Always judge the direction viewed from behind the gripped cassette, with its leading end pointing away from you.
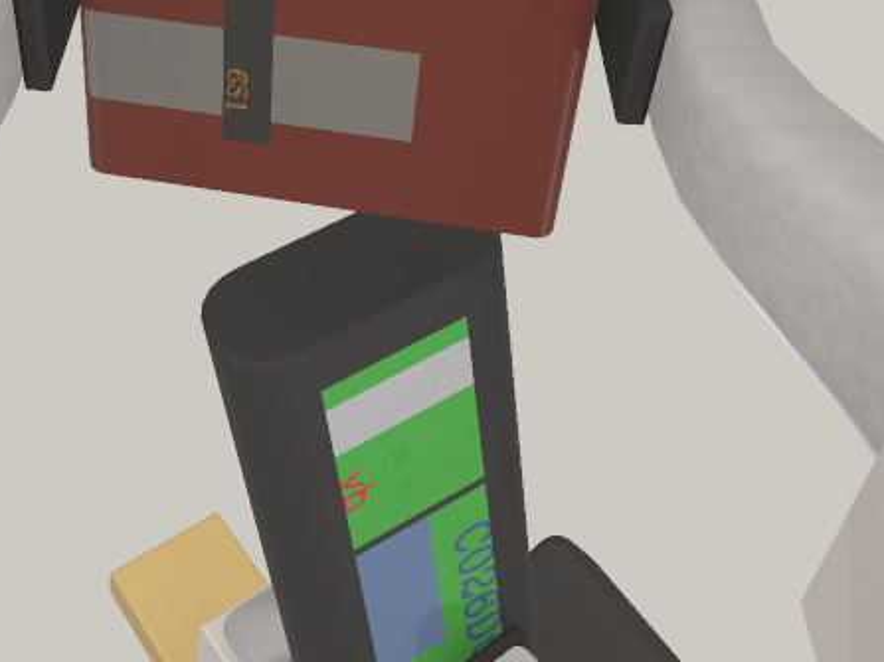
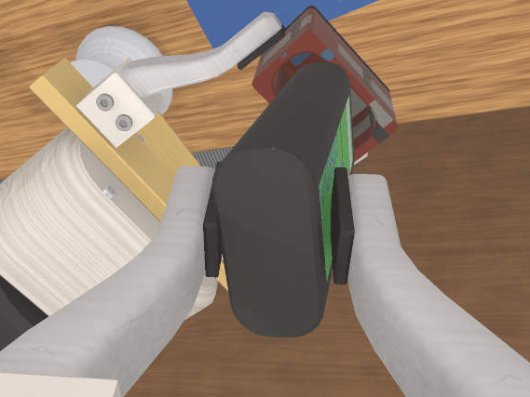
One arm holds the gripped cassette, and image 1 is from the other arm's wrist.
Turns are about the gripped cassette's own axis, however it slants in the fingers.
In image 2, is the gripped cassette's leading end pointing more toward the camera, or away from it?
Away

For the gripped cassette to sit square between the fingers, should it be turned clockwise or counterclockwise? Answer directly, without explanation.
Clockwise

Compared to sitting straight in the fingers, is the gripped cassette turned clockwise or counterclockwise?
Counterclockwise
